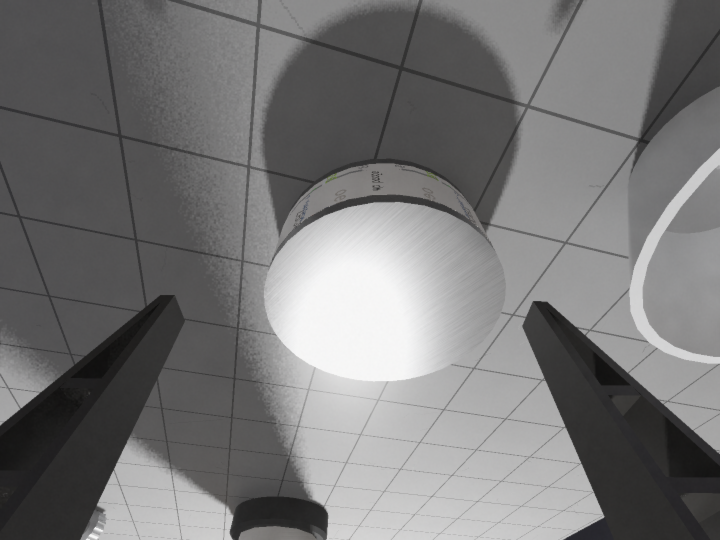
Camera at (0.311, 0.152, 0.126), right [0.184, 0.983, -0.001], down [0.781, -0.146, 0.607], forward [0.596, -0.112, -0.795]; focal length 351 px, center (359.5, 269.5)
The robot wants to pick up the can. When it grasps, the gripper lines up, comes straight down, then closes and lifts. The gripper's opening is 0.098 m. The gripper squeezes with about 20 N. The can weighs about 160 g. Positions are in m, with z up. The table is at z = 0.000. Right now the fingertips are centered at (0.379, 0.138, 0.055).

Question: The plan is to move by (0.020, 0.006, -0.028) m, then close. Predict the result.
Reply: It's held firmly, and lifts cleanly.

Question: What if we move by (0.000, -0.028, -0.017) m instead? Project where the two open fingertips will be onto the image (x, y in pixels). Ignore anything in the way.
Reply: (123, 283) and (421, 288)

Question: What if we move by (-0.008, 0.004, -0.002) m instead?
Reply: (181, 278) and (543, 284)
